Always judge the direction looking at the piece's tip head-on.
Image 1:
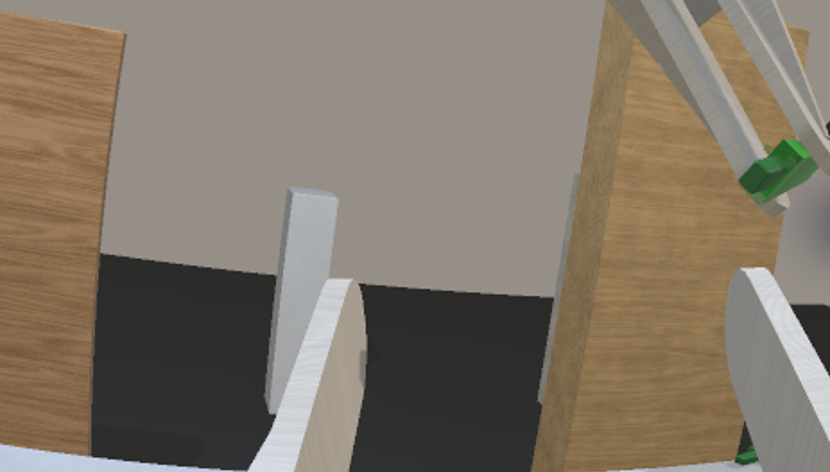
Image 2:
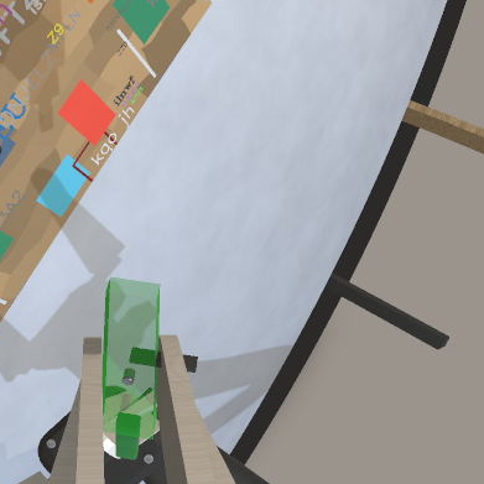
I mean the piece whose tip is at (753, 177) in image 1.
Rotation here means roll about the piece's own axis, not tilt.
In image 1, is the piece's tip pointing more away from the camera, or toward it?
Toward
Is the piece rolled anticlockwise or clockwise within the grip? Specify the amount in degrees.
Anticlockwise, 14°
